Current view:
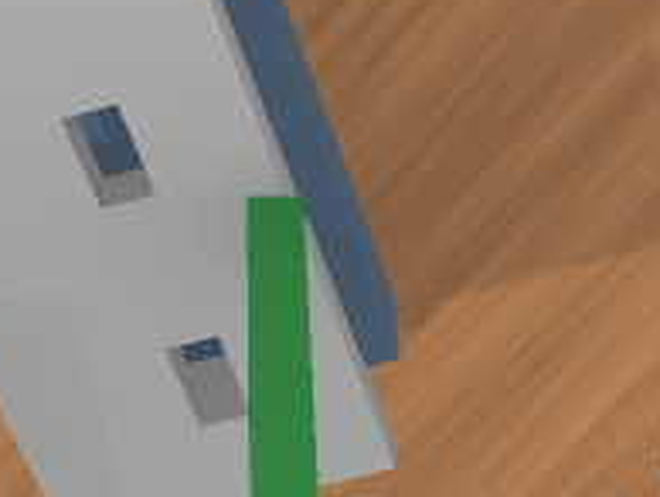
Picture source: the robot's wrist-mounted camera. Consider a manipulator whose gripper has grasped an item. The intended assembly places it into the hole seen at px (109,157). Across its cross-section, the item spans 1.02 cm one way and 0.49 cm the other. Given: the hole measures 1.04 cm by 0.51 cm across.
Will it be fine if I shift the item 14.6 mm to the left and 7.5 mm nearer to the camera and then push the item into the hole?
No. Turn the item 17 degrees anticlockwise, as seen from its tail end. Then make that move, and slide it straight in.
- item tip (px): [274, 240]
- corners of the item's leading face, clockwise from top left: [246, 195], [303, 194], [302, 284], [247, 285]
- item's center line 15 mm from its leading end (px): [278, 374]
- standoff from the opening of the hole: 1.8 mm
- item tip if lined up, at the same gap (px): [107, 171]
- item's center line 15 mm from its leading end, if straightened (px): [278, 374]
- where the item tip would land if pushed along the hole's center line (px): [274, 226]
